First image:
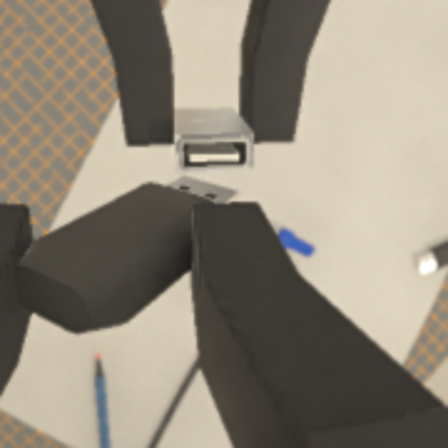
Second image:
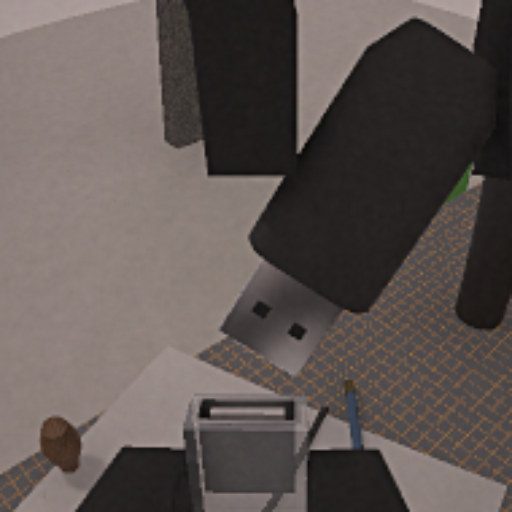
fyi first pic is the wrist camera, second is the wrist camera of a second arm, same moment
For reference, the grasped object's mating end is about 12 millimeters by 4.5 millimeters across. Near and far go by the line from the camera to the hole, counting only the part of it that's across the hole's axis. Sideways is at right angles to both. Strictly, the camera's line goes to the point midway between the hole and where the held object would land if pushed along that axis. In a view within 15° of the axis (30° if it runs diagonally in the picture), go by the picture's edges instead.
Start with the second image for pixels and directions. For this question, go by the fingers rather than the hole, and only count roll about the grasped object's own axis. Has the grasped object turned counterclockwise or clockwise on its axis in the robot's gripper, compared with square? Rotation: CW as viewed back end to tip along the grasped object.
clockwise

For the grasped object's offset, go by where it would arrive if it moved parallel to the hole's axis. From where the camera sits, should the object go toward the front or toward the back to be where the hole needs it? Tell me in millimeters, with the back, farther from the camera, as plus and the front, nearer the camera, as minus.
-6.1 mm

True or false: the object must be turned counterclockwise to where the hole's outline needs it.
True
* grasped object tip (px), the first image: [210, 193]
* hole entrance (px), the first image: [214, 154]
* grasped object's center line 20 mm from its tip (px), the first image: [154, 231]
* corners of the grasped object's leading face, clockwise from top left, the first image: [183, 174], [241, 191], [237, 213], [181, 196]
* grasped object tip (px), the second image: [259, 348]
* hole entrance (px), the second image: [246, 410]
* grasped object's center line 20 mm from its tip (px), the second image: [342, 222]
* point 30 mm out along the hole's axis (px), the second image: [237, 174]
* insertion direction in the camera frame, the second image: [0.00, 0.92, 0.39]
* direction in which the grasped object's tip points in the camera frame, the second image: [-0.52, 0.79, 0.31]
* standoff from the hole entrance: 5.6 mm
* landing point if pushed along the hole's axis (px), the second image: [260, 384]
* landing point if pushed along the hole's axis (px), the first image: [207, 184]

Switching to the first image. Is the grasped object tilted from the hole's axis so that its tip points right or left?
right

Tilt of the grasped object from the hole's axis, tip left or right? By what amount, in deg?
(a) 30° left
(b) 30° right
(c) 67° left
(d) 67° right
b
